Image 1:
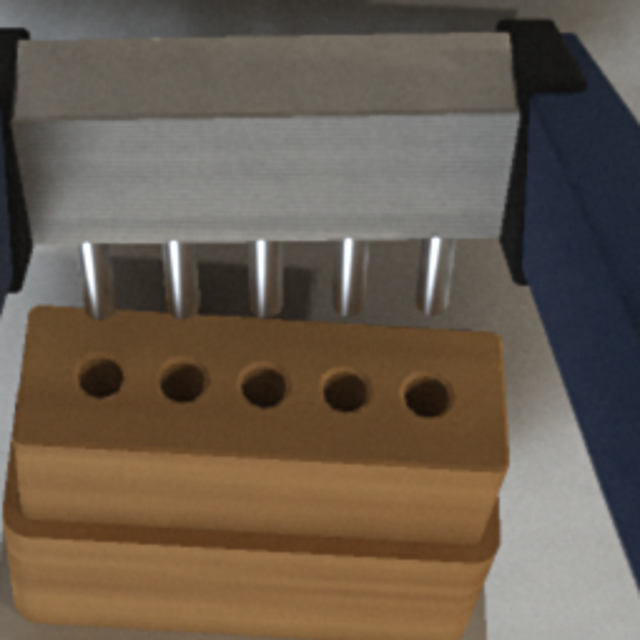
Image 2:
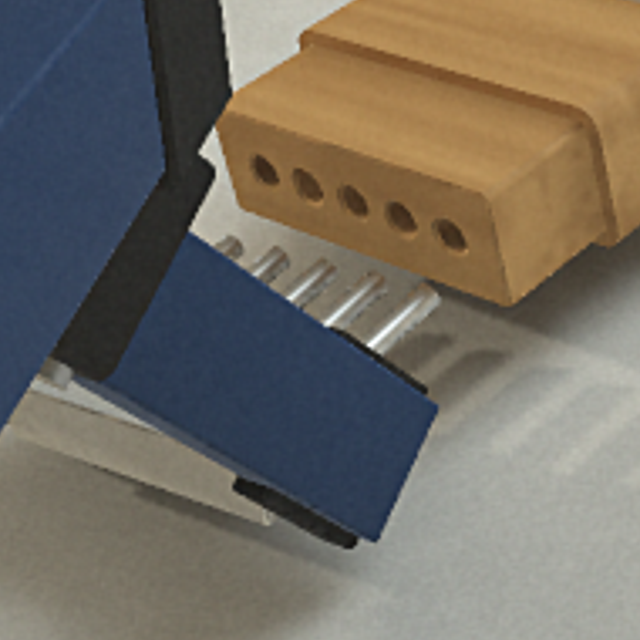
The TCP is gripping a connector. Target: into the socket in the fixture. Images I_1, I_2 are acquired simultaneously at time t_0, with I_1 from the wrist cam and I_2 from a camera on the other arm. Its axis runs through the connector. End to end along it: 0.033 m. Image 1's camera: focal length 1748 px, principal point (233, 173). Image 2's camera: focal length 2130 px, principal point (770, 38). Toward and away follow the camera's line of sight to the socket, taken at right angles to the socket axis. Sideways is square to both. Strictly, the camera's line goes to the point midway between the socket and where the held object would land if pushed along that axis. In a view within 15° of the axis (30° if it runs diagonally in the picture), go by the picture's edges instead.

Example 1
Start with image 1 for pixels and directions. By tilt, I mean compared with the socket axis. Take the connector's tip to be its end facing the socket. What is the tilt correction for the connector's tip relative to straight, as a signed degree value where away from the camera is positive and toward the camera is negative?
+2°

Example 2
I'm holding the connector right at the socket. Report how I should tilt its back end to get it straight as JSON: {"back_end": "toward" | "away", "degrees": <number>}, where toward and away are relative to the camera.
{"back_end": "toward", "degrees": 2}

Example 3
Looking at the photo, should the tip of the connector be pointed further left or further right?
It should be pointed further left.

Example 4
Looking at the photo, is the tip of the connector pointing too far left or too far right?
It's pointing too far right.

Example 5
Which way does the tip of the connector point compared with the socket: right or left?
Right

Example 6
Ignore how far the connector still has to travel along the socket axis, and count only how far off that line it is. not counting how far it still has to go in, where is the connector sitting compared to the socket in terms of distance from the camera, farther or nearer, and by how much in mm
farther, 5.4 mm

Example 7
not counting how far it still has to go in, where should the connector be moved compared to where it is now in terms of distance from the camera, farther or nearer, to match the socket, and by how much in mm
nearer, 5.4 mm

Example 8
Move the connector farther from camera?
No

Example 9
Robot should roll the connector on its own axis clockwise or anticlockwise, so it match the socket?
clockwise

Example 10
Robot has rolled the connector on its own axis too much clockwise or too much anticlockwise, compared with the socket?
anticlockwise

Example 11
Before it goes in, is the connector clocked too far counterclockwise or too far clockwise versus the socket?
counterclockwise

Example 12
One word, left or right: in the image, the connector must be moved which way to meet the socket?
right
